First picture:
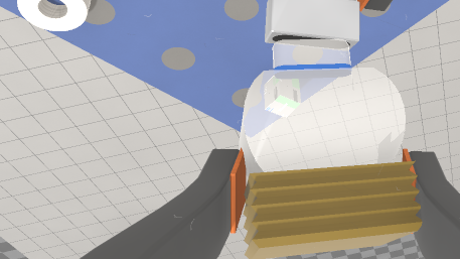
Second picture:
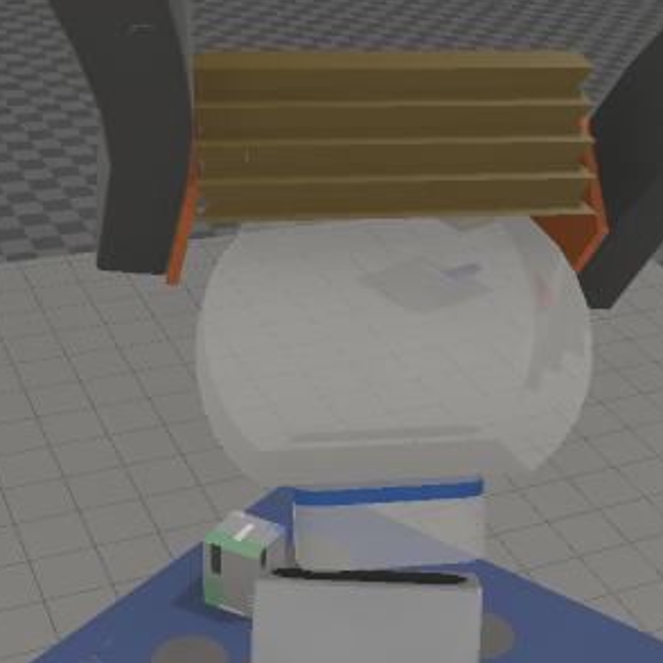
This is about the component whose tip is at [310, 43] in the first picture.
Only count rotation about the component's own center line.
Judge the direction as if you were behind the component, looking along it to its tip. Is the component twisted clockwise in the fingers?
Yes
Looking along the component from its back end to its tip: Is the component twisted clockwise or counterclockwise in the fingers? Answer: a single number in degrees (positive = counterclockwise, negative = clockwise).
-9.2
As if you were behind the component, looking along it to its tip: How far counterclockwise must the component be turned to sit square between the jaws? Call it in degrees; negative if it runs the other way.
+9.2
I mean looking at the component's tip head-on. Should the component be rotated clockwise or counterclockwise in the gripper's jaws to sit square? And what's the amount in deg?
9.2 degrees clockwise
